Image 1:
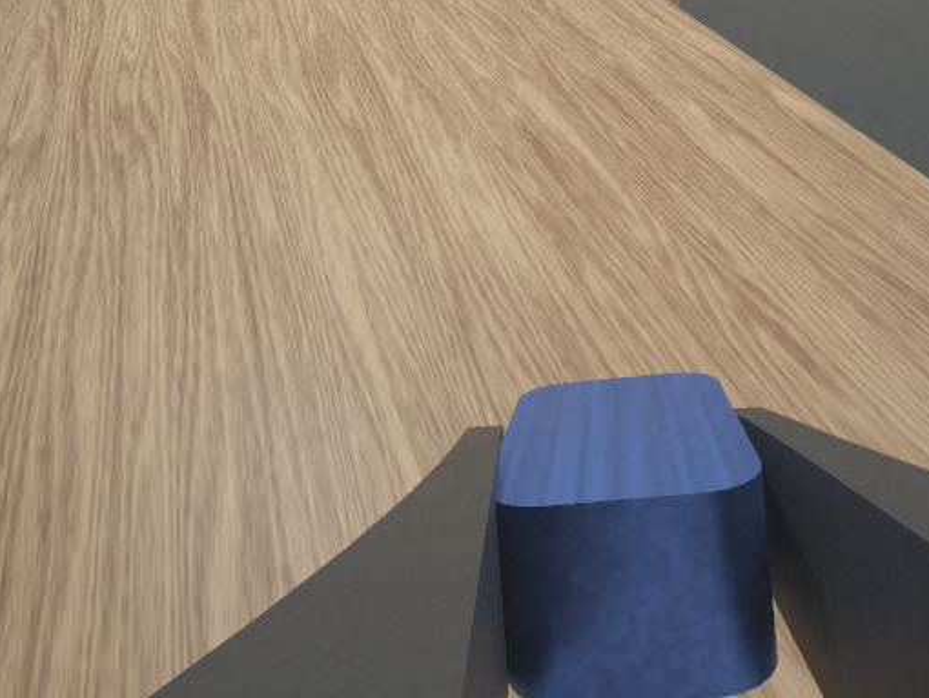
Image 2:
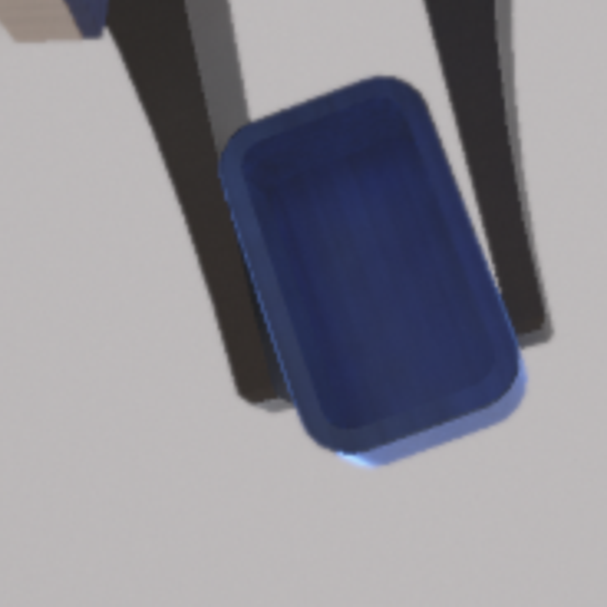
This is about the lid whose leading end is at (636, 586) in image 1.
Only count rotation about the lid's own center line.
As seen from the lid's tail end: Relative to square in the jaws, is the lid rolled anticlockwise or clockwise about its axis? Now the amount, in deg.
6° clockwise
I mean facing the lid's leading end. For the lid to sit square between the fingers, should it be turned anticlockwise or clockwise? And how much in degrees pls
6° clockwise
